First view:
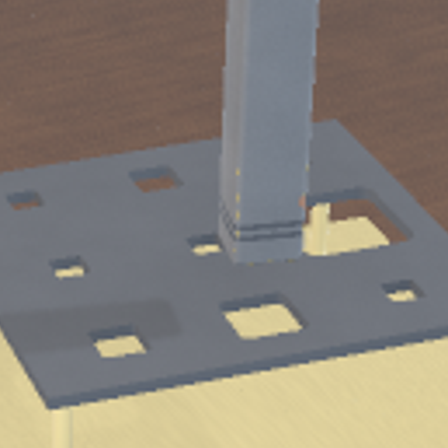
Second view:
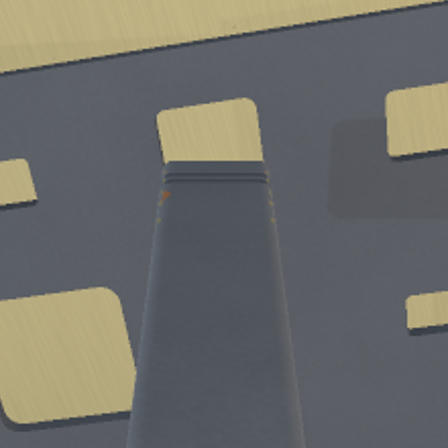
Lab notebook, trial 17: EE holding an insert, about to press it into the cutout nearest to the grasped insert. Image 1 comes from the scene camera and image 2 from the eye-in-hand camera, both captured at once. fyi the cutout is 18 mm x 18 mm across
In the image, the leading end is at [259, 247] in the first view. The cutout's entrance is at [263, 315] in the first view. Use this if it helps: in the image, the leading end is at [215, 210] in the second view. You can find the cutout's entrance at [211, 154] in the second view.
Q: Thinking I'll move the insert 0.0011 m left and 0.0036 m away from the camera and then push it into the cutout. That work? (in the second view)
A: No. That move goes the wrong way. Roll the insert 9 degrees counterclockwise, as seen from its tail end. Move the insert 0.0011 m left and 0.0036 m towards the camera. Then slide it straight in.
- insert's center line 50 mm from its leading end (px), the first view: [269, 57]
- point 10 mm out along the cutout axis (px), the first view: [265, 279]
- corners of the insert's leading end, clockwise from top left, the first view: [221, 234], [282, 228], [298, 259], [236, 265]
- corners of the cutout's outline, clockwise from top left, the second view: [152, 112], [254, 96], [267, 195], [171, 209]
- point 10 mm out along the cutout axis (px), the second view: [210, 173]
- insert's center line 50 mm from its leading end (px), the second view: [215, 355]
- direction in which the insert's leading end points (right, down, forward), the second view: [0.00, -0.57, 0.82]
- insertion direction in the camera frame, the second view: [0.01, -0.57, 0.82]
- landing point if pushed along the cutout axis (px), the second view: [216, 175]
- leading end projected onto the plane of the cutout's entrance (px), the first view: [256, 307]
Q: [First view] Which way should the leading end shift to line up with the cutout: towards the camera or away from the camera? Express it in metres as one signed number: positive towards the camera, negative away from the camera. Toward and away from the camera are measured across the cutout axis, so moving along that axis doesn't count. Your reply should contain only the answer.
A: 0.0033
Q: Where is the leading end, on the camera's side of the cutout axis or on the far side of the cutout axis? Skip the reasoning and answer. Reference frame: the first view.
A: far side
